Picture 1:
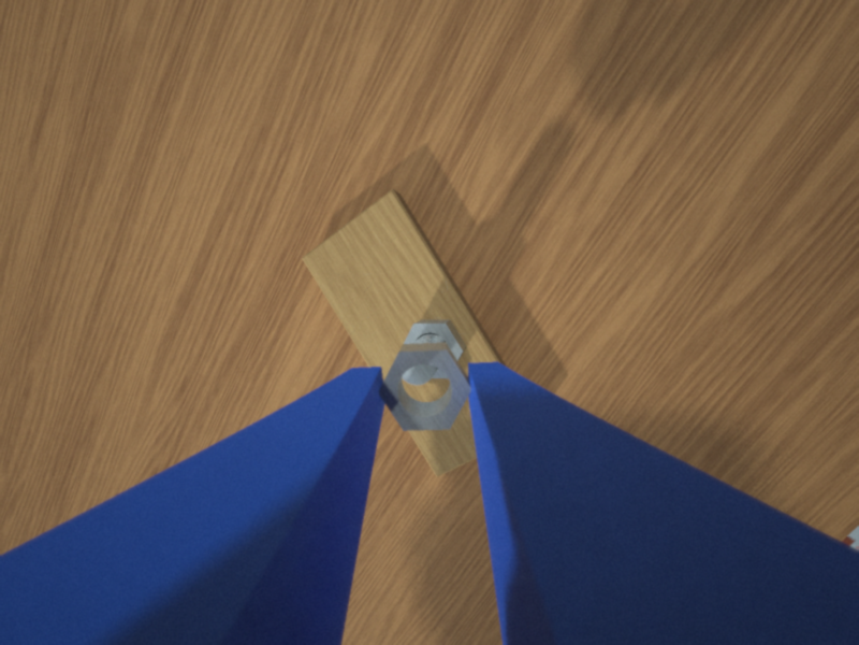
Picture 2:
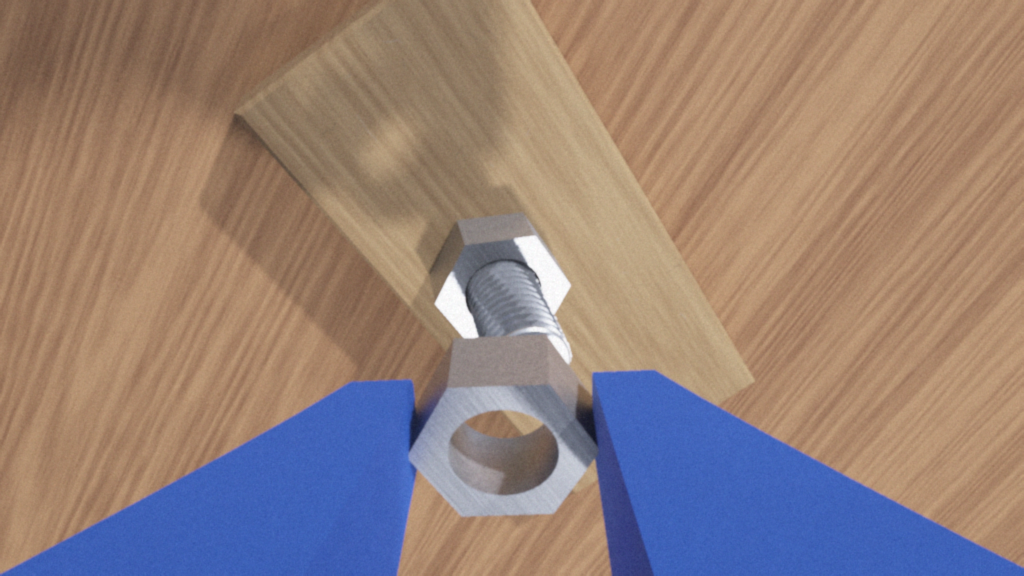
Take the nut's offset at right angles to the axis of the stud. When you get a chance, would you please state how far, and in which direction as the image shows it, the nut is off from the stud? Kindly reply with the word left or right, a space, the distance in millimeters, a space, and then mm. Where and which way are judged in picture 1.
right 5.1 mm

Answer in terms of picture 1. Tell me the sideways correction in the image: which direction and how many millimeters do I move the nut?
Left, 5.1 mm

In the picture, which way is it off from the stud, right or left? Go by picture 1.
right

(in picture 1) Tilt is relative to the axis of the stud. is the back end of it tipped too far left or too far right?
right

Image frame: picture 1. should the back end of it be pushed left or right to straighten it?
left

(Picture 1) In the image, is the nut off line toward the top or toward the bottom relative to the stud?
Toward the bottom
